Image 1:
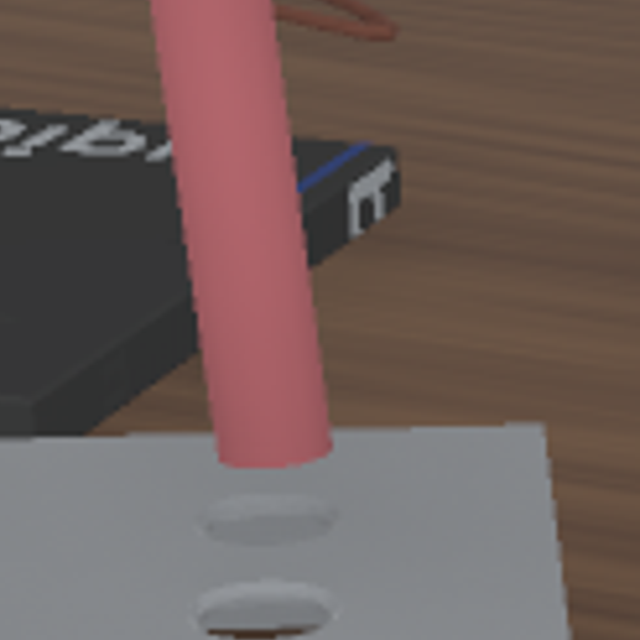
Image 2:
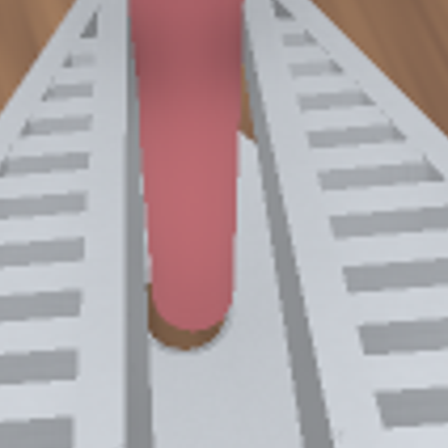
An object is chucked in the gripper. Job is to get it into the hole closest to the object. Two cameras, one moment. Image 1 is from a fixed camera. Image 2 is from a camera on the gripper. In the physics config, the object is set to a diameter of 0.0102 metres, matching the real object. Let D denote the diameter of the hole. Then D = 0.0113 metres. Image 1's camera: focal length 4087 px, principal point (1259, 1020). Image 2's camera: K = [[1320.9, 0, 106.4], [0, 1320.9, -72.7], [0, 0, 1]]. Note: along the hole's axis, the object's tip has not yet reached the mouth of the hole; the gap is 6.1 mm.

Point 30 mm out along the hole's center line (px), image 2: (179, 220)
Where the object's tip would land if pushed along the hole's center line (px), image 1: (280, 516)
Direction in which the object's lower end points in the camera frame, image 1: [0.04, 0.91, 0.42]
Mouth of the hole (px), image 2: (183, 303)
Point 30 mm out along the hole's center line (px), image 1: (242, 196)
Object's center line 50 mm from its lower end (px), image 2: (188, 76)
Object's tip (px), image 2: (192, 291)
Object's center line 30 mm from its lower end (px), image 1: (228, 121)
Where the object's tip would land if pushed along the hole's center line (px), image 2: (193, 306)
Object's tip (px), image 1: (275, 452)
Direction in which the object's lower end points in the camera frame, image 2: [0.06, 0.63, 0.78]
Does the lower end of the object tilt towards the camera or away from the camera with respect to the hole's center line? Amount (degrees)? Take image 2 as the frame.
Towards, 6°
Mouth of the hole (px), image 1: (267, 519)
